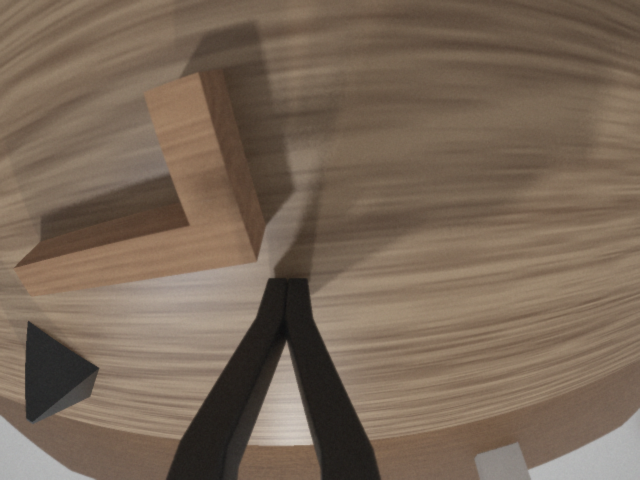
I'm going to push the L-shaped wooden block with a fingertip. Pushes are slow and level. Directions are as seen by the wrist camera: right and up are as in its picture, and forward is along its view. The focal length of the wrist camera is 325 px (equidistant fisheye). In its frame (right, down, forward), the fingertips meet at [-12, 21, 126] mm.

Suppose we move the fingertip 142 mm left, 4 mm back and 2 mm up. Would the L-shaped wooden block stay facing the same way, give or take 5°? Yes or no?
Yes

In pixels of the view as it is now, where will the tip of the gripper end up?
[27, 276]
